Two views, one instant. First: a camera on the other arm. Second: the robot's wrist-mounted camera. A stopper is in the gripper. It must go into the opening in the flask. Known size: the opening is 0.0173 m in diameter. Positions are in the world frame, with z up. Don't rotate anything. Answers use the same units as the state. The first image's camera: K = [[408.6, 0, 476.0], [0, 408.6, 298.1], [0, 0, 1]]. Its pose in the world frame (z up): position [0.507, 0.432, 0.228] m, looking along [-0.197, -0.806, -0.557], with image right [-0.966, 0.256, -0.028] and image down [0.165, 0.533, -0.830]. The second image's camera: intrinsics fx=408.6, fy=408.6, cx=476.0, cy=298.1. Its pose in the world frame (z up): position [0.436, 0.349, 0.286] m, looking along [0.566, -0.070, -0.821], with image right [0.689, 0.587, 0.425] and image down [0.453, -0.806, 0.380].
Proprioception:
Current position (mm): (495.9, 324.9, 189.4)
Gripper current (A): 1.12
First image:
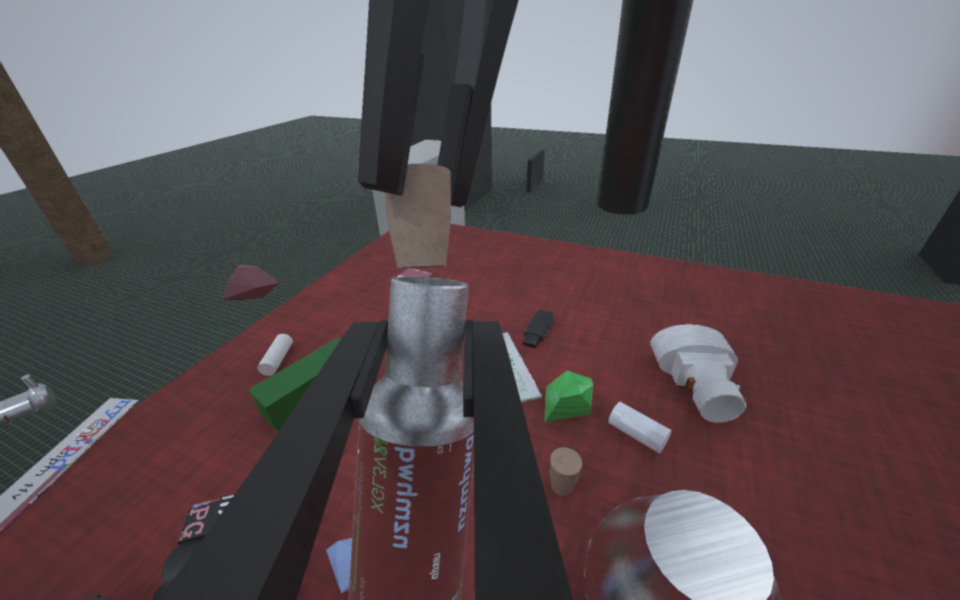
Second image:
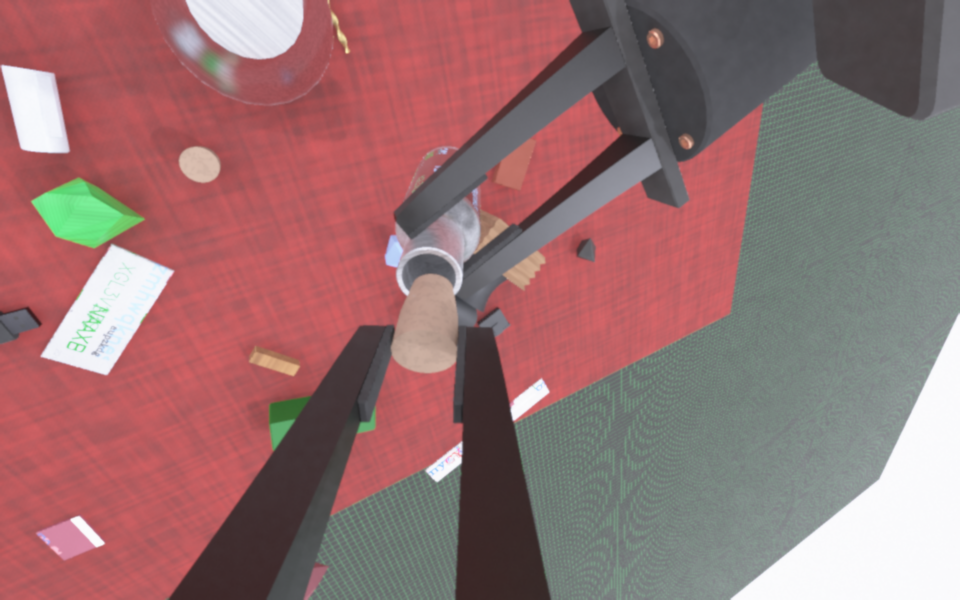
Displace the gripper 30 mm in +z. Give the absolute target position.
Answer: (495.9, 324.9, 219.4)
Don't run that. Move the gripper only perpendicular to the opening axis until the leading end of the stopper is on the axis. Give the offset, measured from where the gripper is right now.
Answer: (-2.5, 0.8, -0.3)
